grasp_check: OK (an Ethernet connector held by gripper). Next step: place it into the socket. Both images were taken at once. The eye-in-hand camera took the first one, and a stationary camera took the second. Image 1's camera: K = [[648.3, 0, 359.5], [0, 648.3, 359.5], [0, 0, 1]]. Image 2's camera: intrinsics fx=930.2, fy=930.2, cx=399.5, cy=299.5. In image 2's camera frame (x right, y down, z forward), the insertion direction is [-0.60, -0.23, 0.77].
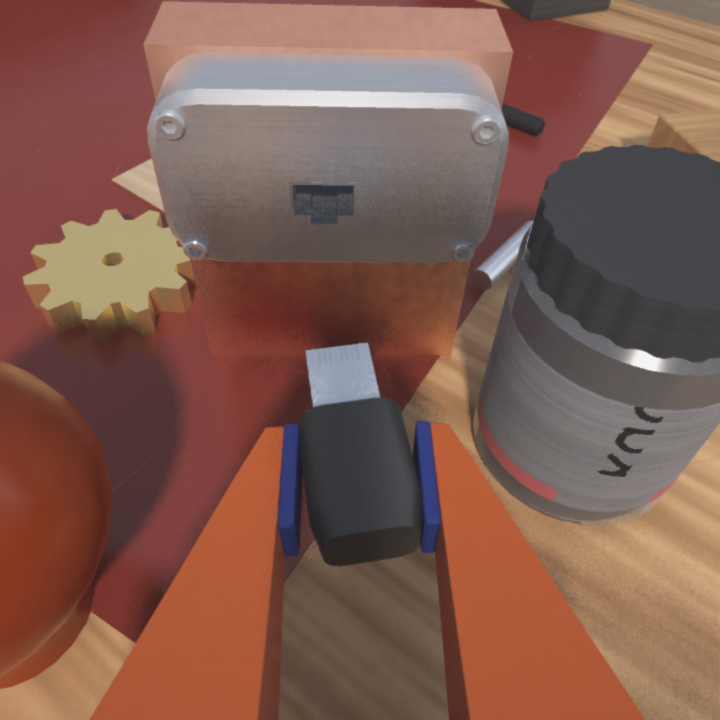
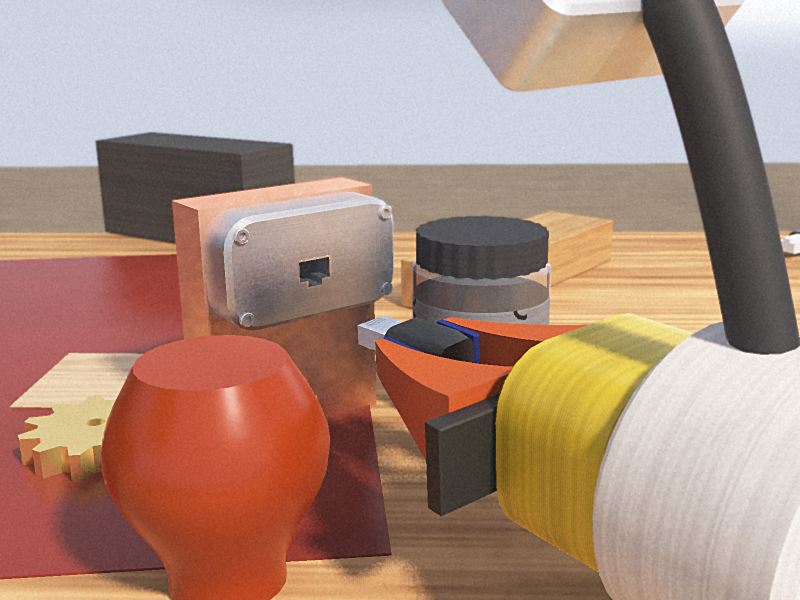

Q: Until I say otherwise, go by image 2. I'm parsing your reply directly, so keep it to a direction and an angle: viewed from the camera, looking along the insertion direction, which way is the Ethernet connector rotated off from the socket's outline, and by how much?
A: counterclockwise 2°
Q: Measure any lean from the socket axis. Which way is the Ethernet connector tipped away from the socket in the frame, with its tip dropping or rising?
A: dropping
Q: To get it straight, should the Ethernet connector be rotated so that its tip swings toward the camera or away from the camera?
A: Away from the camera
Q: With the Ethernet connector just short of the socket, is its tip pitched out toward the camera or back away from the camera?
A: Out toward the camera
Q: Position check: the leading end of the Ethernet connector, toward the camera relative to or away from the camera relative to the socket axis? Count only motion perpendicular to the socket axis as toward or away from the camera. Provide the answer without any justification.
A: Away
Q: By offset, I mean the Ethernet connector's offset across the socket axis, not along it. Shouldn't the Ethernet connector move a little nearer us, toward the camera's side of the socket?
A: Yes
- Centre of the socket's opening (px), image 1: [323, 200]
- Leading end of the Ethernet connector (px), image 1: [337, 357]
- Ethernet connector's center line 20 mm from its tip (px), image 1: [353, 446]
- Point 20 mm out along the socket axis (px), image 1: [321, 266]
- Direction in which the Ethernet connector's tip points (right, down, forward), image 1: [-0.16, -0.76, 0.63]
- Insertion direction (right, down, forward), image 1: [-0.02, -0.75, 0.66]
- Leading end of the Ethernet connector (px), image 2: [370, 329]
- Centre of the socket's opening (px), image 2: [314, 269]
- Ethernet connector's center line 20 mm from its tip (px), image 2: [414, 344]
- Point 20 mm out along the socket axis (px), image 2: [346, 282]
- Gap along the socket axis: 29.0 mm
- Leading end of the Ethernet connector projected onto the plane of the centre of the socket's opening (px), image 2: [323, 308]
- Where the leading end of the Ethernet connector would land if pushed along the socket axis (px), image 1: [337, 257]
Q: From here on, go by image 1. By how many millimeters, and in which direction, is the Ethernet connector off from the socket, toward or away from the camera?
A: 14.7 mm away from the camera
